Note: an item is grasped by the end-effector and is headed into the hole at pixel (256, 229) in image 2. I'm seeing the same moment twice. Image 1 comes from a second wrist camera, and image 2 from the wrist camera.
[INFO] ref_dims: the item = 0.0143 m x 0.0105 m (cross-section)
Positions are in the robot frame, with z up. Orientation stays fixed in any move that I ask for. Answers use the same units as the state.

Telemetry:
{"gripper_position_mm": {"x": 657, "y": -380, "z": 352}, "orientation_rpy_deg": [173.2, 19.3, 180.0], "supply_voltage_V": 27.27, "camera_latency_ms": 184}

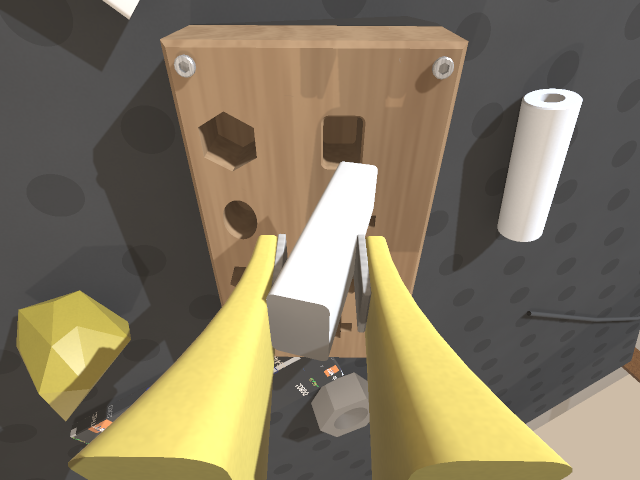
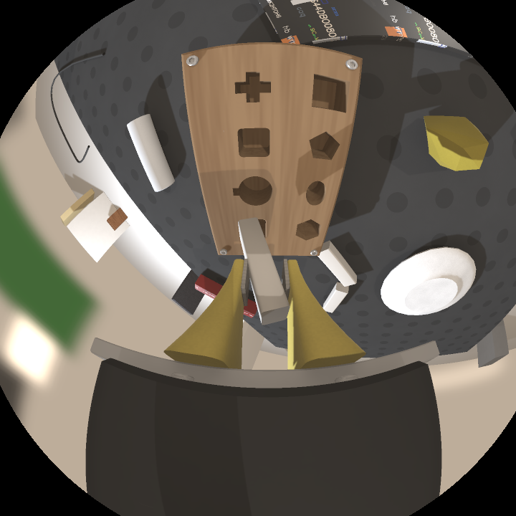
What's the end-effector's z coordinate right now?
352 mm

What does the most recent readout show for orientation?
[173.2, 19.3, 180.0]

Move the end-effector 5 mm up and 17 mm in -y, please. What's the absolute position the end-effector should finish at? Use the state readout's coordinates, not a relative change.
{"x": 657, "y": -397, "z": 357}
